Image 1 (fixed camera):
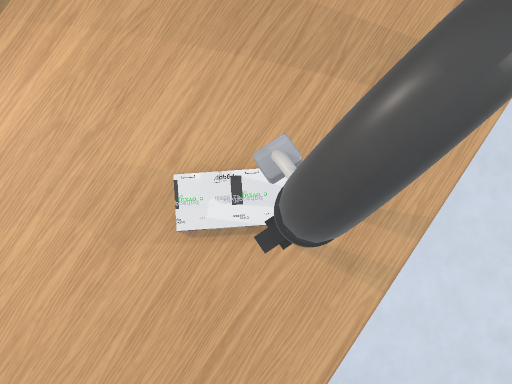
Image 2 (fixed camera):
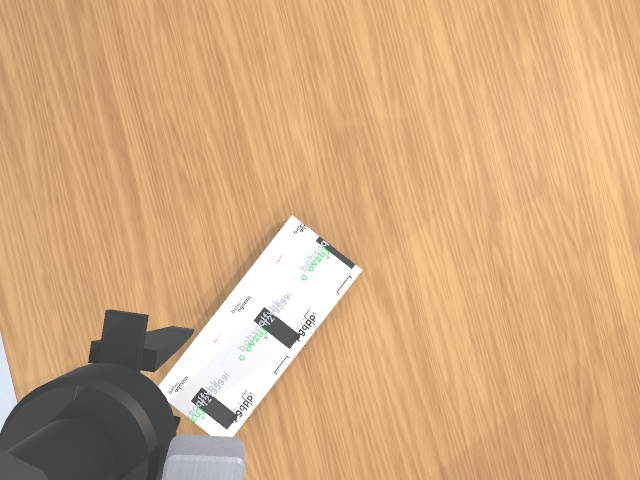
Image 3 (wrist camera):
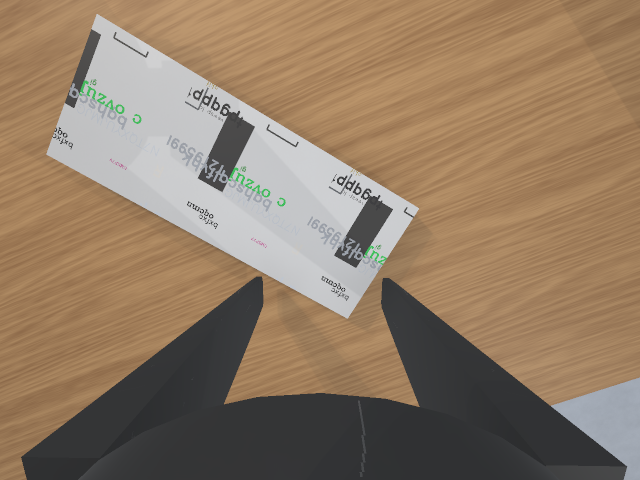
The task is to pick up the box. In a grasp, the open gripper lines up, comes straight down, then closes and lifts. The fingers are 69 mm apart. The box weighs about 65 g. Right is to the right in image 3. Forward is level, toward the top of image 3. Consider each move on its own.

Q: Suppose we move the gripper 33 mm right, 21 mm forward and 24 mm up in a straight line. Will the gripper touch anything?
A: Yes.

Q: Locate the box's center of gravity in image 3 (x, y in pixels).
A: (240, 181)

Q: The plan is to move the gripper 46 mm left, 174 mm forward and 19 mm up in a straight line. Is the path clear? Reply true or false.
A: false
